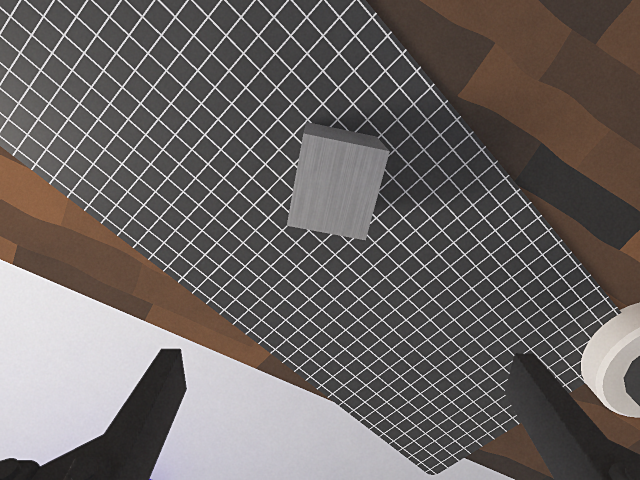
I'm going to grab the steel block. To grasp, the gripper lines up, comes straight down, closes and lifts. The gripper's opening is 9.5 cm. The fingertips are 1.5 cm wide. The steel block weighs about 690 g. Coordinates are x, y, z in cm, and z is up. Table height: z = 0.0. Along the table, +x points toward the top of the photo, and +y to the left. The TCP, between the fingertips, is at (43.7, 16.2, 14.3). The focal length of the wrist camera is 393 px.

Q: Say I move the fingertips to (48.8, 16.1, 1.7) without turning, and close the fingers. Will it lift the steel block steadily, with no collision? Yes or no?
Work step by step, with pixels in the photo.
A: Open fingertips: (246, 129) and (423, 133)
Their height above the table: 1.7 cm
Way in: clear.
The fingers overlap it by 2.9 cm from their tips.
Width at the pads: 4.1 cm
Once gripped, the pads press on it head-on.
Weight: about 690 g
Center of mass: (334, 178), 2.2 cm horizontally from the middle of where it's gripped
The pads can hold that.
Answer: Yes

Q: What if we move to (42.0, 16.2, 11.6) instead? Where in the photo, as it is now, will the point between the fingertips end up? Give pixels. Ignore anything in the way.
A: (340, 356)

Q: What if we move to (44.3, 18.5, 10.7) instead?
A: (279, 292)
